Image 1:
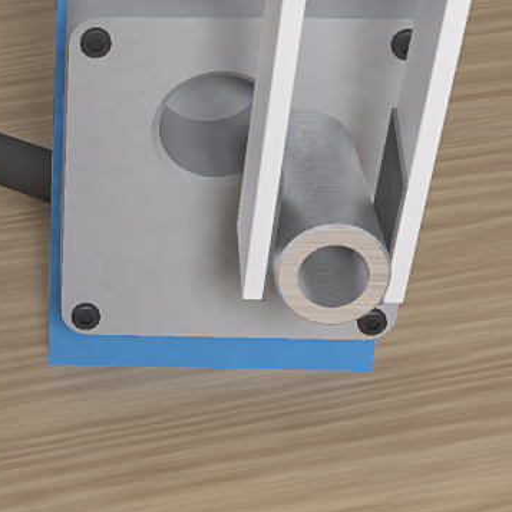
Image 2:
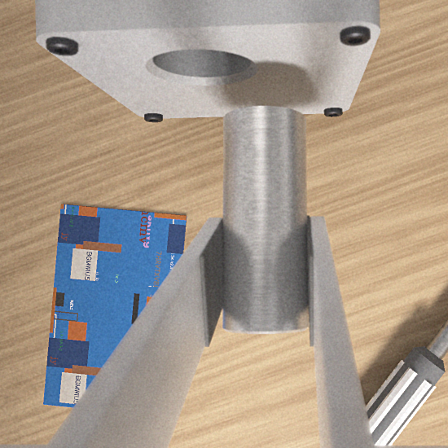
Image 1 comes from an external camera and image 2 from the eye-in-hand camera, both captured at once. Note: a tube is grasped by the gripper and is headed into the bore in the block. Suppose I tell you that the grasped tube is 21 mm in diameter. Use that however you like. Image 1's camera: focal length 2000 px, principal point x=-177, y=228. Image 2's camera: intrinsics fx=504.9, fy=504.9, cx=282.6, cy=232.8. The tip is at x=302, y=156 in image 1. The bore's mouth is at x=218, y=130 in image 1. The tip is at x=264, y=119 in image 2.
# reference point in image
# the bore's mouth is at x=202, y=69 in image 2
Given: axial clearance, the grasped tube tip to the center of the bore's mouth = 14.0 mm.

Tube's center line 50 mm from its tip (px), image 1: x=331, y=270
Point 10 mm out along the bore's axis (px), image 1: x=222, y=154
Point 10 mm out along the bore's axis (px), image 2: x=203, y=108
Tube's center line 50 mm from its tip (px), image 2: x=265, y=319
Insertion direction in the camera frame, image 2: [-0.02, -1.00, 0.00]
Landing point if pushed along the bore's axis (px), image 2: x=263, y=64
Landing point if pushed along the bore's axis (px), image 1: x=295, y=123
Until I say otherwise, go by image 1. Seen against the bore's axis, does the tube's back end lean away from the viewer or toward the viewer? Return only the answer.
Toward
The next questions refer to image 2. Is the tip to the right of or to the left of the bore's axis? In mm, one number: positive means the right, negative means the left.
15.5
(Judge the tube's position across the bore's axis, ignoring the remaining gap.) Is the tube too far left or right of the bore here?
right
